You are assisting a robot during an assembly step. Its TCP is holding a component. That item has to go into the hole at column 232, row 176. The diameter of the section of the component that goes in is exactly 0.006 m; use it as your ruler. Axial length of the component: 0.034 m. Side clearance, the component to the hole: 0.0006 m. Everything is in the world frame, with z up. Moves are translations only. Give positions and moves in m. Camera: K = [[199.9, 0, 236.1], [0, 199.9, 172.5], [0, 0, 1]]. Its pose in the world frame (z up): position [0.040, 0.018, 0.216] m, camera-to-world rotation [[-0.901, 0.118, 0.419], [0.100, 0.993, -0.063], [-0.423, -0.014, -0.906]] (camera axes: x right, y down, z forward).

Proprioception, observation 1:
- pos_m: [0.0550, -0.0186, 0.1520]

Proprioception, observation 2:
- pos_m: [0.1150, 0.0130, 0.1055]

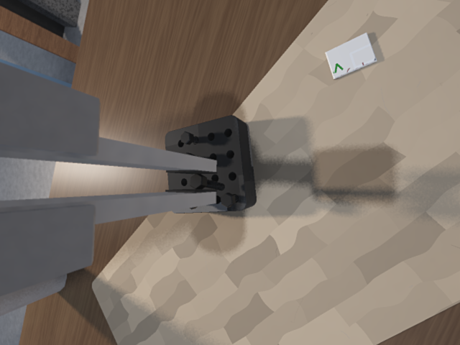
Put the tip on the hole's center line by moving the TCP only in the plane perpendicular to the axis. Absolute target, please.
[0.1085, 0.0053, 0.1055]
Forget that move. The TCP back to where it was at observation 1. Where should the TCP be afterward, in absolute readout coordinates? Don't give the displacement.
[0.0550, -0.0186, 0.1520]
